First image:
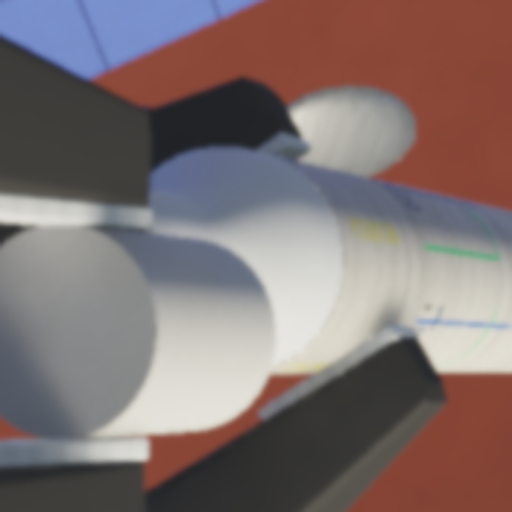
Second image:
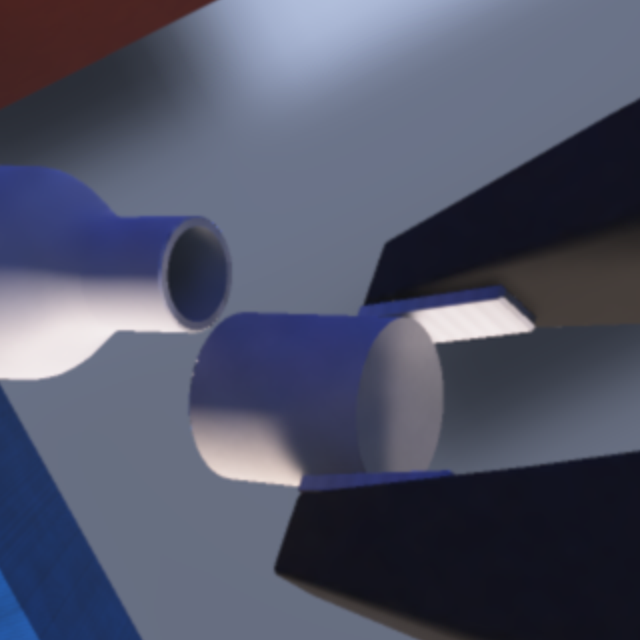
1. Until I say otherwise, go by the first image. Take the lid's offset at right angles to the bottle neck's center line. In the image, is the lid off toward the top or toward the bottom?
Bottom

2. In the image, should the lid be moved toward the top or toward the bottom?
Top

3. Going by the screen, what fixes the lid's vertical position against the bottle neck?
Bring it higher

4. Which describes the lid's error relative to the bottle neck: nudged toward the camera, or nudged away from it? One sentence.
It's nudged toward the camera.

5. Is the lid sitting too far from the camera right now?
No

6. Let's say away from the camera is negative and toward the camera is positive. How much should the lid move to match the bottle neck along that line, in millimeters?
-10 mm
